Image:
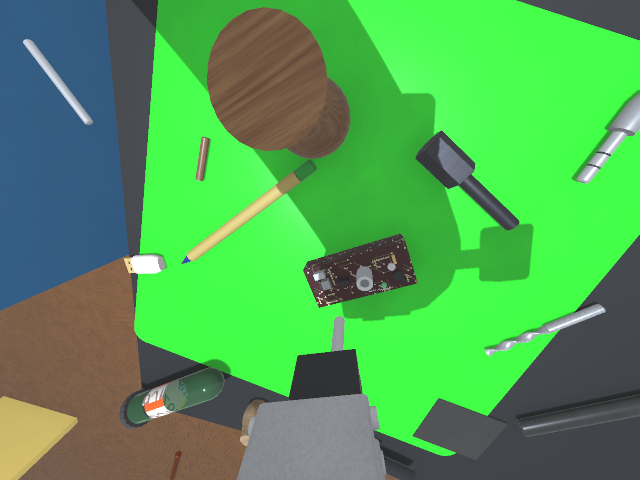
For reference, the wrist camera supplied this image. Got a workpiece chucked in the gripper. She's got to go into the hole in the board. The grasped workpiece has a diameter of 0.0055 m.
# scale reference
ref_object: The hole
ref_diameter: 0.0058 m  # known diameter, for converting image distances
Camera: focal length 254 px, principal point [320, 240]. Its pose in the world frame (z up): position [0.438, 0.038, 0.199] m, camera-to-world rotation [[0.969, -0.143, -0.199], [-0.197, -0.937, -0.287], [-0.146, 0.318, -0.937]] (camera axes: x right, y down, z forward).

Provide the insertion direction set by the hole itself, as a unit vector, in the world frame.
[0.00, 0.00, -1.00]

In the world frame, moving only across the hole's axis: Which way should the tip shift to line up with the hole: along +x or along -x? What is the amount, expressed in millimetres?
+x, 13.9 mm

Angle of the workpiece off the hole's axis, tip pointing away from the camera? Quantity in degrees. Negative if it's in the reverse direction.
0

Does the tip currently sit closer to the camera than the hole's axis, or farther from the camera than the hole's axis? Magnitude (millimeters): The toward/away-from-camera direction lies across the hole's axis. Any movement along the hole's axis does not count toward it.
farther, 2.6 mm

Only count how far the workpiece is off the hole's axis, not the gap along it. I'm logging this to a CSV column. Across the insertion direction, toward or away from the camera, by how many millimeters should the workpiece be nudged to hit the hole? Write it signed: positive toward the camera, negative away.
2.6
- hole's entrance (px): [364, 283]
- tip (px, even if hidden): [339, 319]
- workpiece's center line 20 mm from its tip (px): [337, 346]
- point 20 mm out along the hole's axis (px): [365, 300]
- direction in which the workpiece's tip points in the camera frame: [0.12, -0.31, 0.94]
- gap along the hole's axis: 36.5 mm
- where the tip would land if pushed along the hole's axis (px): [343, 286]
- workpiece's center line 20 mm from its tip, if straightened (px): [336, 346]
